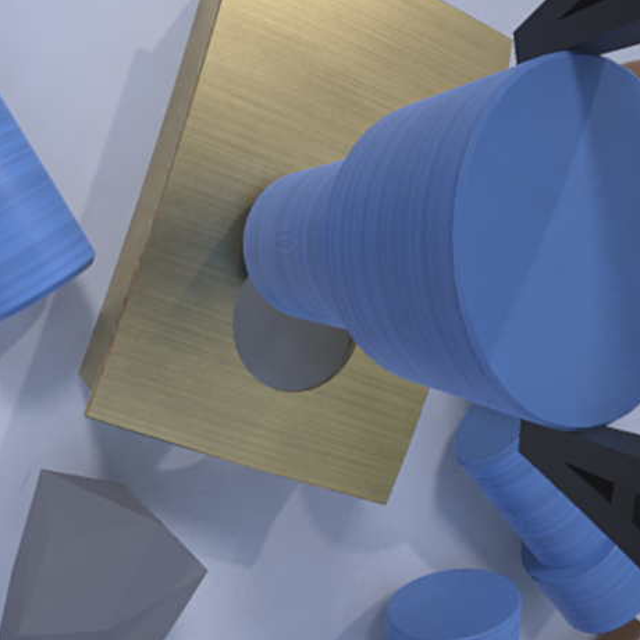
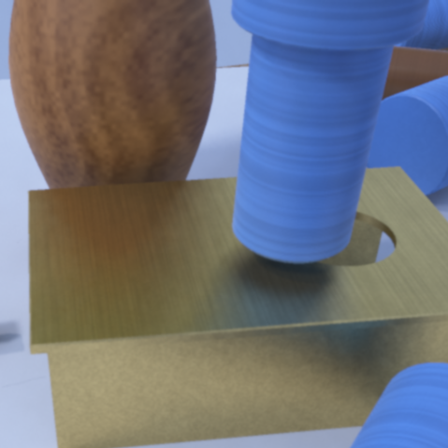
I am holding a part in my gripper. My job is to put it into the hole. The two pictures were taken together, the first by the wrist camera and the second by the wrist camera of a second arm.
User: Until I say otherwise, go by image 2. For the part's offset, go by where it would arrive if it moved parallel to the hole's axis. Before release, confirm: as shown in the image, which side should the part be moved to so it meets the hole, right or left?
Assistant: Right

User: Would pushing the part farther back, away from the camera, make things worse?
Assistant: No

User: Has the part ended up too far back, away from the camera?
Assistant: No

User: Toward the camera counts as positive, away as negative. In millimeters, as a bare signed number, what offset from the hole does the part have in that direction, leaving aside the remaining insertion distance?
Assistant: 10.0
